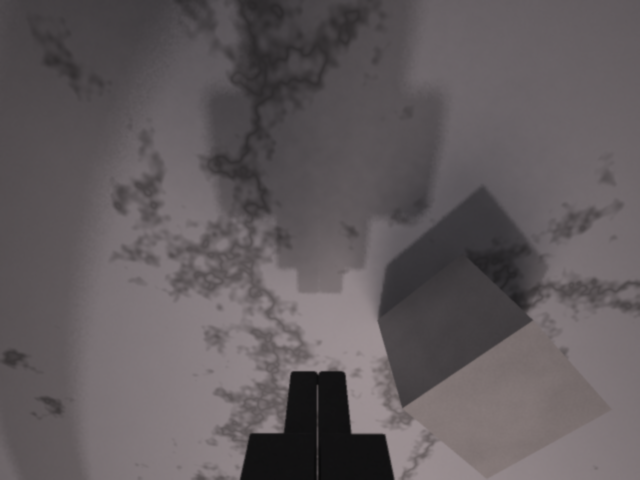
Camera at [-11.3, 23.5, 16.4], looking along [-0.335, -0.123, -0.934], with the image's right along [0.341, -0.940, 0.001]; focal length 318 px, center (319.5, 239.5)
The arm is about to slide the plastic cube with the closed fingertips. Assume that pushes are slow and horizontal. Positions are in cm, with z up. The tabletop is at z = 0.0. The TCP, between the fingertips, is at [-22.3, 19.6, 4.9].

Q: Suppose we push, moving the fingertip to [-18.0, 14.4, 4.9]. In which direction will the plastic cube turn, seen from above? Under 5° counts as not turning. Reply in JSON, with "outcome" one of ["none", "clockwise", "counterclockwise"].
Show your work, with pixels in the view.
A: The push goes from [317, 384] to [459, 345].
In the view, it goes mostly right.
The center of mass is at [473, 356]. Projected to the push's height, it's at [490, 383].
The push's line passes above the center of mass.
Pushing right, above the center of mass, turns it clockwise.
Answer: {"outcome": "clockwise"}
